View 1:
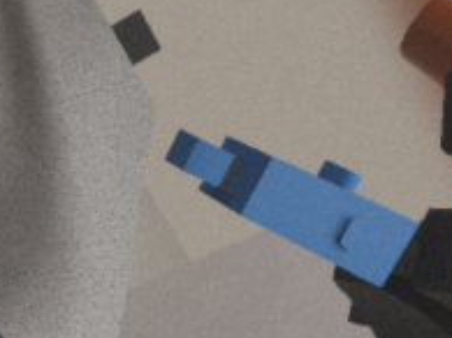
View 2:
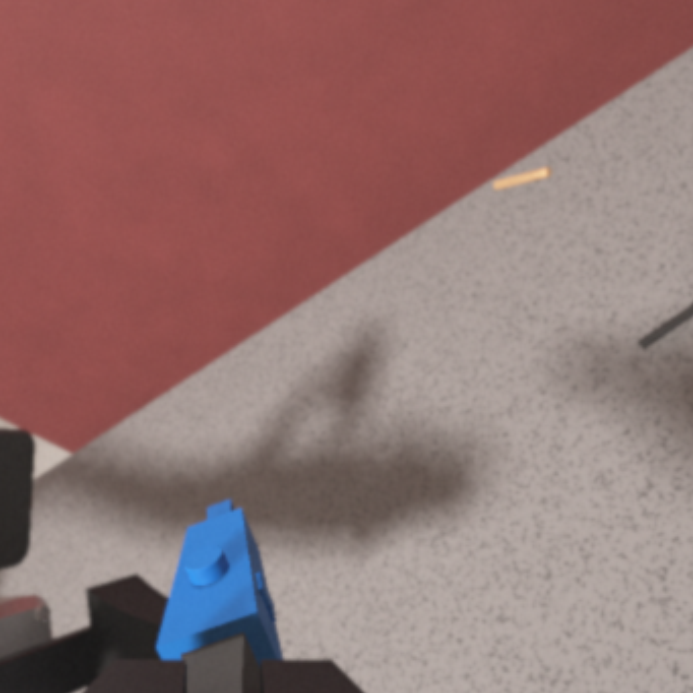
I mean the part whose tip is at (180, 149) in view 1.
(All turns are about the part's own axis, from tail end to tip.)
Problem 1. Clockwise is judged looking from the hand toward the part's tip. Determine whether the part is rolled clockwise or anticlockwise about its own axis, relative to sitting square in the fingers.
Anticlockwise

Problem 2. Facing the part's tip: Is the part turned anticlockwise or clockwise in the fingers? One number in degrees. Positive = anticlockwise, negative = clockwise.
-22

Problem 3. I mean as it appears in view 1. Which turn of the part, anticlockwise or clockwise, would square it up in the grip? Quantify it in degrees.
Anticlockwise, 22°
